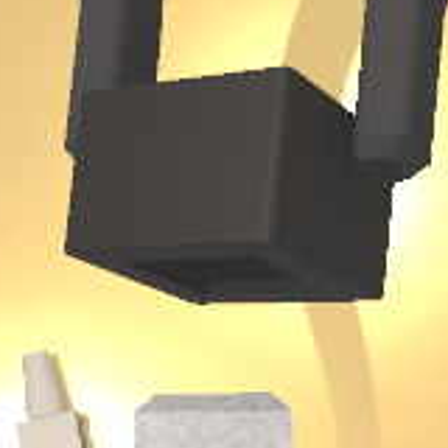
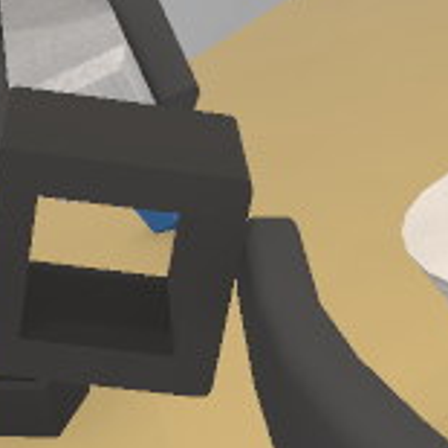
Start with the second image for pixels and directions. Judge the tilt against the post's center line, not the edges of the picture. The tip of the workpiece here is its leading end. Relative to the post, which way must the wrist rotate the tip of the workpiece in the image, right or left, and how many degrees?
Left, 6 degrees
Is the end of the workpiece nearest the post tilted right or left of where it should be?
right
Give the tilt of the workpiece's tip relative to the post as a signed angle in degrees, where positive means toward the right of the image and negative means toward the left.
+6°
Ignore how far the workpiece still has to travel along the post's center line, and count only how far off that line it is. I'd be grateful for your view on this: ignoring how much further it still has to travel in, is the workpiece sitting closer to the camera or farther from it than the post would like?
farther
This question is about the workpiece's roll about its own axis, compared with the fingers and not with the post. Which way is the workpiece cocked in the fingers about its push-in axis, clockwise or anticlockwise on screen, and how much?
clockwise, 9°
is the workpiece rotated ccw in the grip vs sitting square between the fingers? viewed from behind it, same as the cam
no
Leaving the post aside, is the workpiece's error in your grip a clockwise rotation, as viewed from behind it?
Yes
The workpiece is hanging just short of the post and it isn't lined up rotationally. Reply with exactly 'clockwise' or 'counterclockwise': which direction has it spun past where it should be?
clockwise
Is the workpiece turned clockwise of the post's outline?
Yes.
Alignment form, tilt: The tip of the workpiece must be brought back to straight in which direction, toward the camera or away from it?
The tip must be brought back 3° away from the camera.
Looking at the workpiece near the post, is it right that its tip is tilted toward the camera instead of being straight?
Yes
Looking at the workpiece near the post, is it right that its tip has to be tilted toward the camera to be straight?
No
